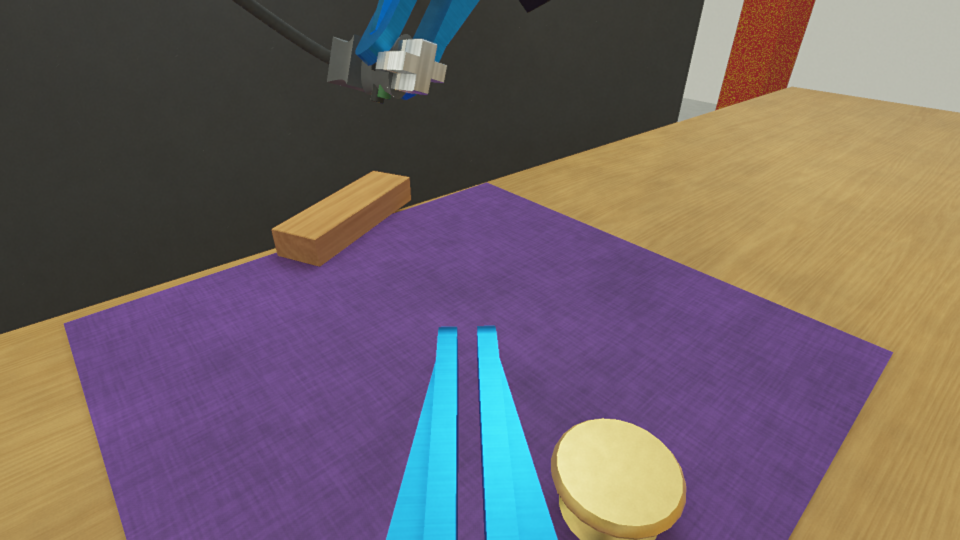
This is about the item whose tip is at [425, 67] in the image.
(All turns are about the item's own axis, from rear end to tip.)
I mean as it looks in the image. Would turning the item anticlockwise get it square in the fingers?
no
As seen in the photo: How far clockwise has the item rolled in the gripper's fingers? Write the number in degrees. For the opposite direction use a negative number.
-28
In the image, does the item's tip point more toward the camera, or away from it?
toward
